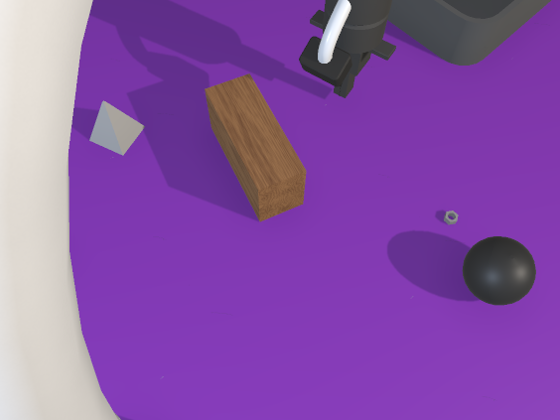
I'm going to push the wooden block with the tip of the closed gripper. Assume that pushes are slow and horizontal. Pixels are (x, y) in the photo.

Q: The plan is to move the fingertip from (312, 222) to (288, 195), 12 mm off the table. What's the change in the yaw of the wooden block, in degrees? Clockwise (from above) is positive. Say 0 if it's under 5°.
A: 0
